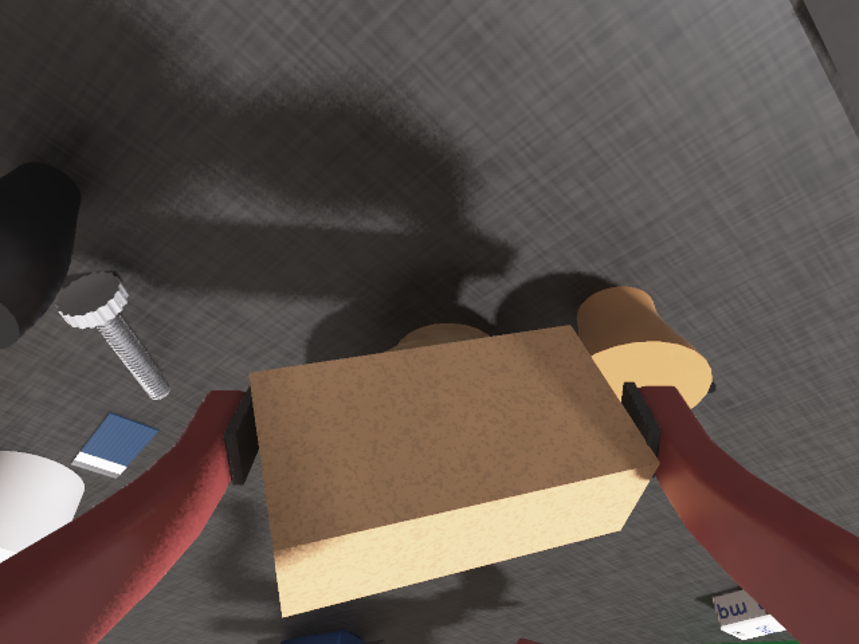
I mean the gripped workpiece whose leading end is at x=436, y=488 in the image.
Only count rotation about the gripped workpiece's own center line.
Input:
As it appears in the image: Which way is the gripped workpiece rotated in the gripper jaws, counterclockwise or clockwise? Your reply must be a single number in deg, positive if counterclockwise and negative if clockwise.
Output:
17
